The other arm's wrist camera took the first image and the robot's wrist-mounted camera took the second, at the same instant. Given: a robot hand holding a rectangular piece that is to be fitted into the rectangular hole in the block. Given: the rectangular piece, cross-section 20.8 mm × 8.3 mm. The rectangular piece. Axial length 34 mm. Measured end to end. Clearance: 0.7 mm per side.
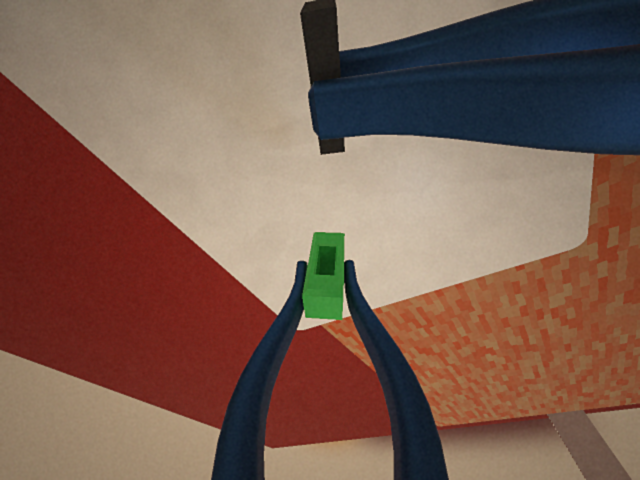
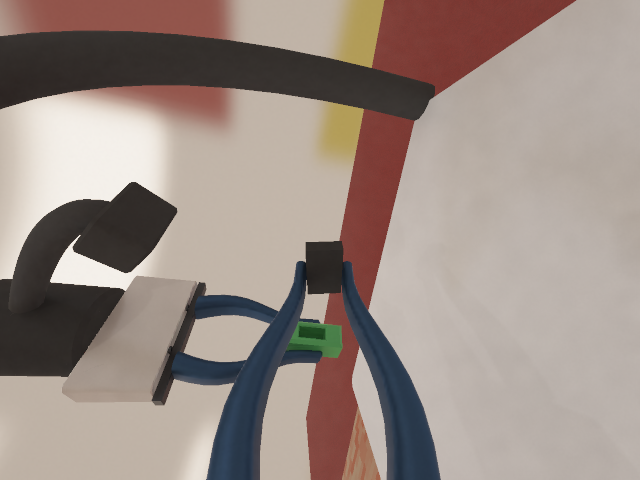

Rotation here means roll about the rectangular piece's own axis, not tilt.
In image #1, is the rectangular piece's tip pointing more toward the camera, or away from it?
Away
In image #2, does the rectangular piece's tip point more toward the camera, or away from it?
Away
